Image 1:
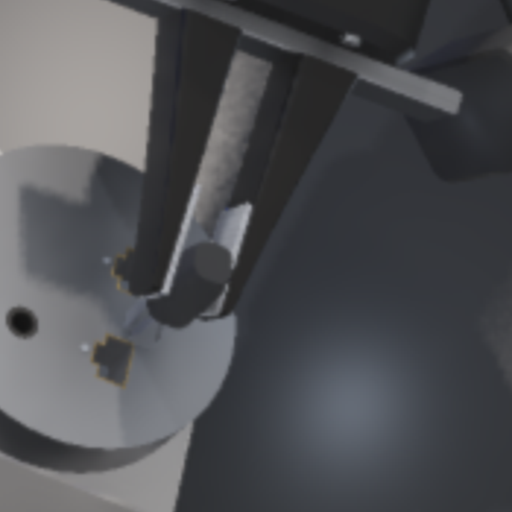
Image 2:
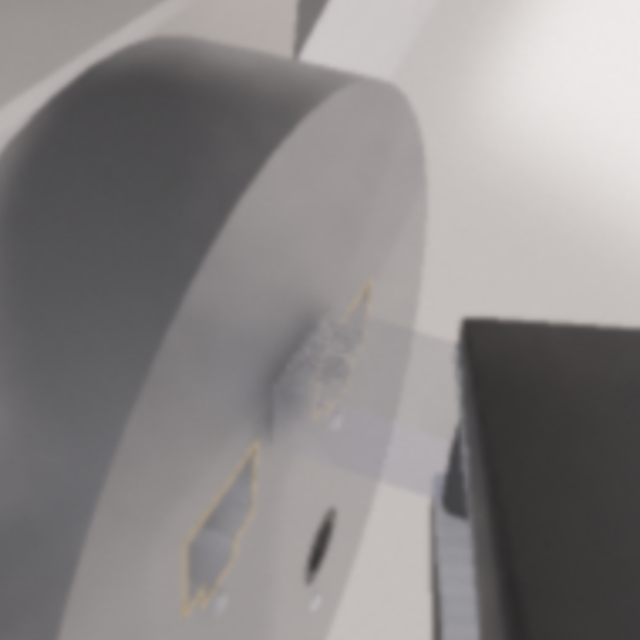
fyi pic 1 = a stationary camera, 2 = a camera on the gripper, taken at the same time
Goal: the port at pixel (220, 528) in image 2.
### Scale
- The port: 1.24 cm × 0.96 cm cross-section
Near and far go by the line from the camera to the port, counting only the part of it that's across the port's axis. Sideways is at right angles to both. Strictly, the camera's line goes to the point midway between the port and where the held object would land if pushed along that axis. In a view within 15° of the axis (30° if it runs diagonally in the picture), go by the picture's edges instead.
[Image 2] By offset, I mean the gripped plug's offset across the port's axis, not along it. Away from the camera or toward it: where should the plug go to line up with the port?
Toward it
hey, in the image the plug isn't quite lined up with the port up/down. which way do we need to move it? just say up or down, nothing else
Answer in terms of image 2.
down
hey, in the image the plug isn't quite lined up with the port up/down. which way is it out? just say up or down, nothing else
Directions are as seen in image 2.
up
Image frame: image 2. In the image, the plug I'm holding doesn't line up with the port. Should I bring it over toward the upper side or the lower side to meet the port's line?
lower
